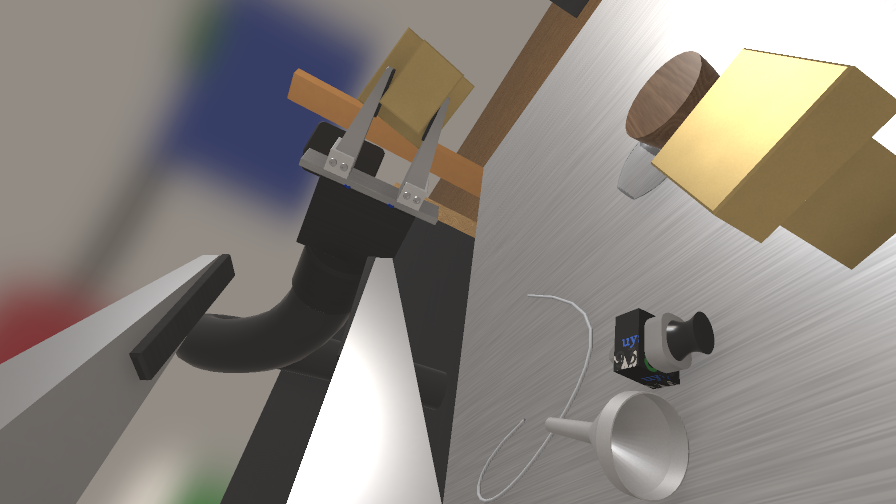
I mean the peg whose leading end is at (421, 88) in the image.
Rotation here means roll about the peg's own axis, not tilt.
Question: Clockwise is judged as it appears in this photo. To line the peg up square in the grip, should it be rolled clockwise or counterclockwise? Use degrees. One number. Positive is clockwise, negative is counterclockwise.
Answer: -13
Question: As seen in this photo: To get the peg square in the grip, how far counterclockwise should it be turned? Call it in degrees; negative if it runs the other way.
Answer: 13
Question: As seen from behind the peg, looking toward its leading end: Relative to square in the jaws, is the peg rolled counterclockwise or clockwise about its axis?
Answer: Counterclockwise
